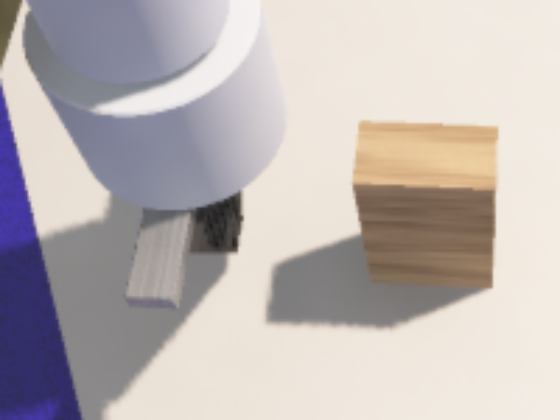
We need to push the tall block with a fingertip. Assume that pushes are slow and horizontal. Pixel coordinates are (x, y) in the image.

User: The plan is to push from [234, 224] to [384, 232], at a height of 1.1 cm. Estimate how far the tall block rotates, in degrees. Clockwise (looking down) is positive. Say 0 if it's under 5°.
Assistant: 0
